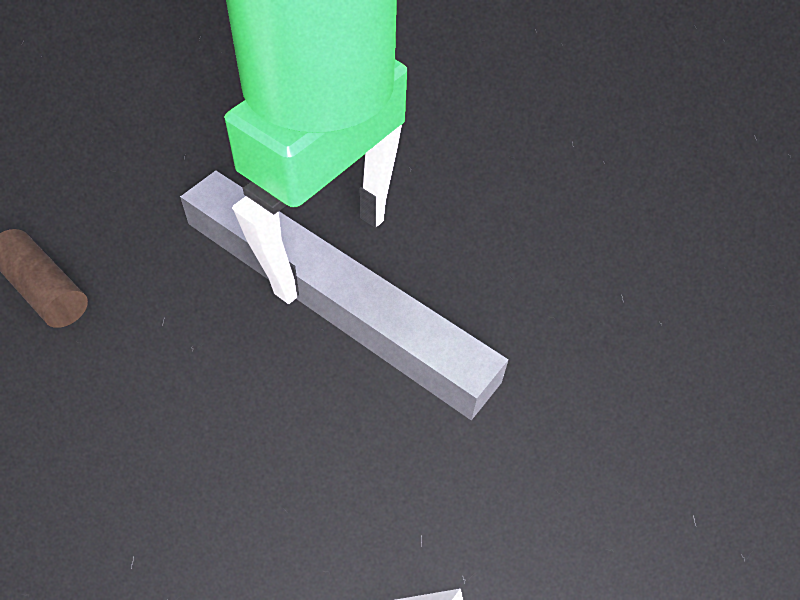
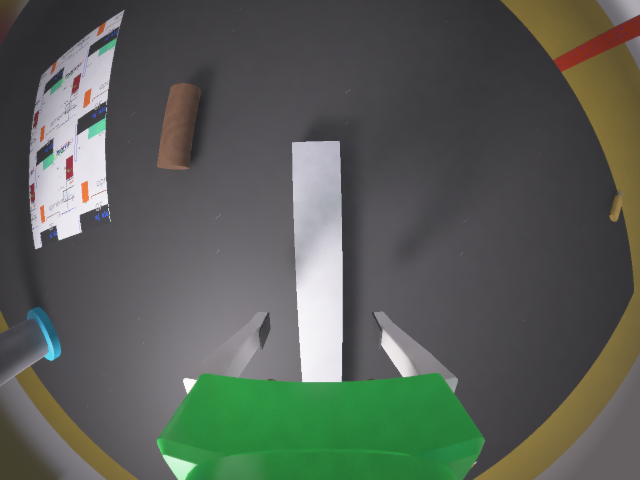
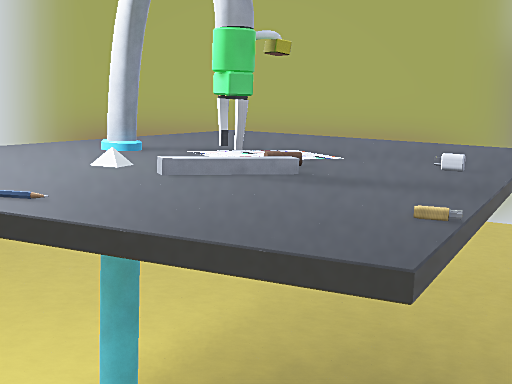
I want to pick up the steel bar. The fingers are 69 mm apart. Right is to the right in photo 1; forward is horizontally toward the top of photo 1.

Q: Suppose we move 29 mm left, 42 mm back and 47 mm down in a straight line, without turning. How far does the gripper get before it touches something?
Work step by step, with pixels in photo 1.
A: Path of the gripper's tip: [330, 255] to [284, 352]
Height above the table: 44 mm to -3 mm
After 25 mm, a finger hits the steel bar at [358, 262].
Answer: About 25 mm
